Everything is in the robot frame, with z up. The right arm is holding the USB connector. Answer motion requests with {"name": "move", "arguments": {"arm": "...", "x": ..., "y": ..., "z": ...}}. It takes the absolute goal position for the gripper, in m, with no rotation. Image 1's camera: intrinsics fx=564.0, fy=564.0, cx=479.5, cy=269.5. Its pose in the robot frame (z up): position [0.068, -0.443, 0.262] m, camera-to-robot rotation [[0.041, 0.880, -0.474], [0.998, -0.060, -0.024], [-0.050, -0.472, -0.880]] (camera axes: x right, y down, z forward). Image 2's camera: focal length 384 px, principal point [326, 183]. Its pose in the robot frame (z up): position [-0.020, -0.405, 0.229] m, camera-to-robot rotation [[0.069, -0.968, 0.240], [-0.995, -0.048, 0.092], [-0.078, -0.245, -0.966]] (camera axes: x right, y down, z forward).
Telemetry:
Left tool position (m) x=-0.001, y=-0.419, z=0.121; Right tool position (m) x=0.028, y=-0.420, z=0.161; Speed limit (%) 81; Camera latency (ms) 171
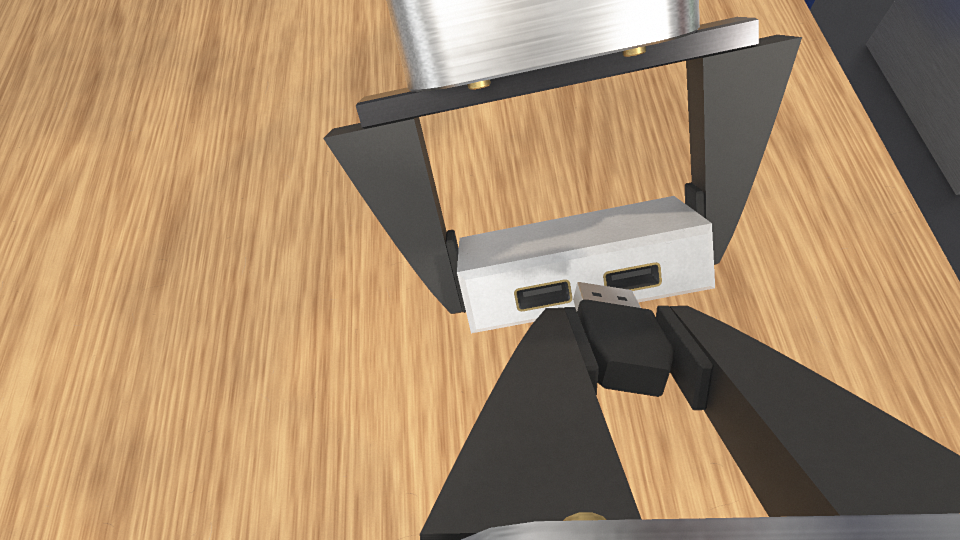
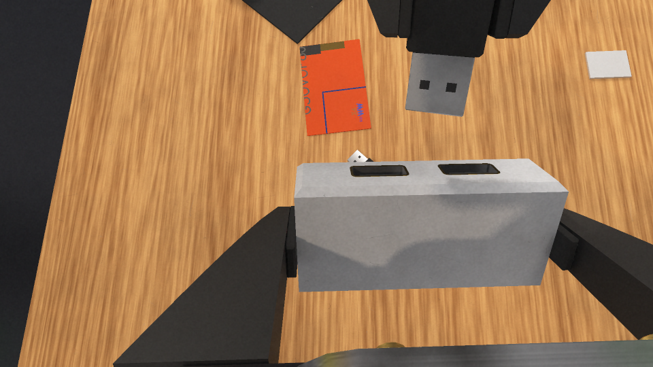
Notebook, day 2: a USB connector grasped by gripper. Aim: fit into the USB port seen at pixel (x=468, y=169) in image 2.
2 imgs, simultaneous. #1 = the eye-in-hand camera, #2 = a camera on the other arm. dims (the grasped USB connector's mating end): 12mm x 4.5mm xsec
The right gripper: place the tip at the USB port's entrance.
{"name": "move", "arguments": {"arm": "right", "x": 0.020, "y": -0.431, "z": 0.146}}

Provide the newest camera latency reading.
171 ms
